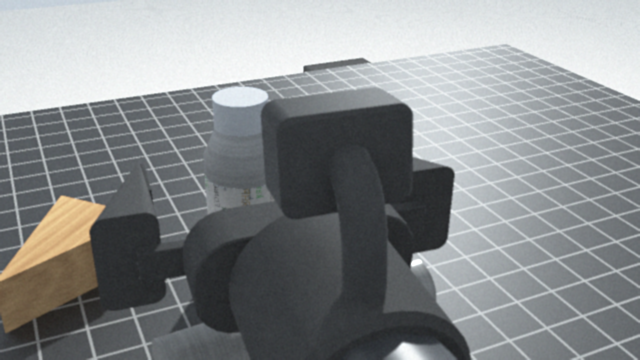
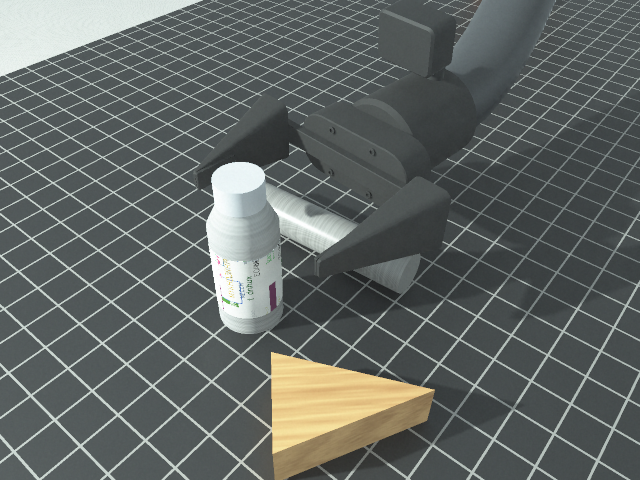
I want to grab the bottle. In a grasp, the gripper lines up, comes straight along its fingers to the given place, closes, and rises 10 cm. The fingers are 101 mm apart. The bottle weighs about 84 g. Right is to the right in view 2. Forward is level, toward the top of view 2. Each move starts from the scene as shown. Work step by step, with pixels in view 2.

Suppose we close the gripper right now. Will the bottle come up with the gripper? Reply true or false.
Open fingertips: [197, 182] and [313, 266]
Their height above the table: 72 mm
Way in: clear.
The fingers overlap it by 15 mm from their tips.
Width at the pads: 38 mm
Once gripped, the pads press on it about 15° from head-on.
Weight: about 84 g
Center of mass: [246, 257]
The pads can hold that.
Answer: true

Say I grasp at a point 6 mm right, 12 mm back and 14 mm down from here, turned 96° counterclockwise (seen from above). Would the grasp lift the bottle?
Open fingertips: [194, 305] and [317, 210]
Their height above the table: 58 mm
Way in: clear.
The fingers overlap it by 34 mm from their tips.
Width at the pads: 40 mm
Once gripped, the pads press on it head-on.
Weight: about 84 g
Center of mass: [246, 257]
The pads can hold that.
Answer: Yes
